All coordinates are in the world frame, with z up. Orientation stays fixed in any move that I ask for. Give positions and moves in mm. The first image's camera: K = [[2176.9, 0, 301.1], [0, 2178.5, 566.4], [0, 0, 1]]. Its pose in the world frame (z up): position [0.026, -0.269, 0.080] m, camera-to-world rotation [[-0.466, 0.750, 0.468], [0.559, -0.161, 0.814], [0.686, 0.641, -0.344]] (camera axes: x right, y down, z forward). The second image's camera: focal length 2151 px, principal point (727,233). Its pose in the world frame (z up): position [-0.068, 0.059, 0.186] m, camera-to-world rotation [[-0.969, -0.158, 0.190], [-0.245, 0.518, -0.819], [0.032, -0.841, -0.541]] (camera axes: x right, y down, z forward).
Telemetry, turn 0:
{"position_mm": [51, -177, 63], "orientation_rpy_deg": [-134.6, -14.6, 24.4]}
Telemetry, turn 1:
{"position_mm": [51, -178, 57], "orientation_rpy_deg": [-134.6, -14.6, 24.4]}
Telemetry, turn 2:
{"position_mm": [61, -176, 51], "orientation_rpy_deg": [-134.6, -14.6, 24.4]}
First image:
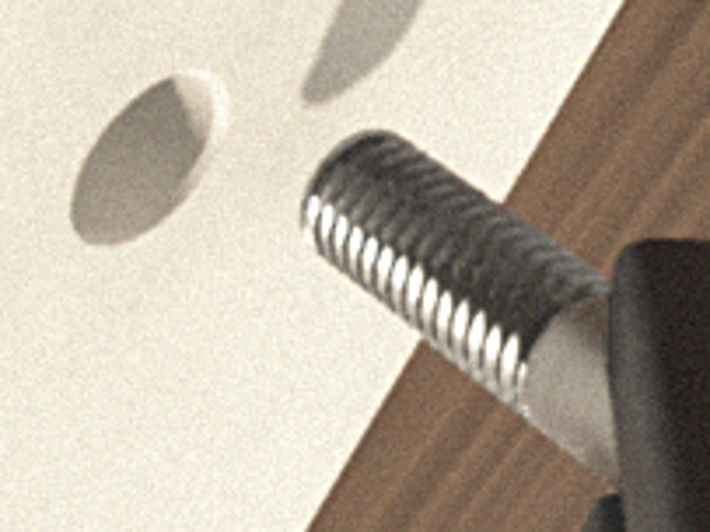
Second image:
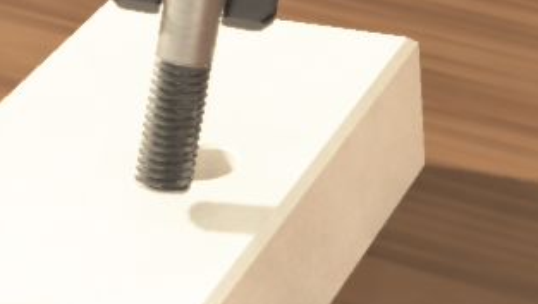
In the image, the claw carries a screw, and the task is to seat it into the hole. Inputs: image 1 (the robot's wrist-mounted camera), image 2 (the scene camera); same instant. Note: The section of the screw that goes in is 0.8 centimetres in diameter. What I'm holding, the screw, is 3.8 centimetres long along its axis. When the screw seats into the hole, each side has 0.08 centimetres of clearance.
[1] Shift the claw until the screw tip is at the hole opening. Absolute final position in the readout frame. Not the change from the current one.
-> [62, -189, 47]
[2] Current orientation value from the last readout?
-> [-134.6, -14.6, 24.4]
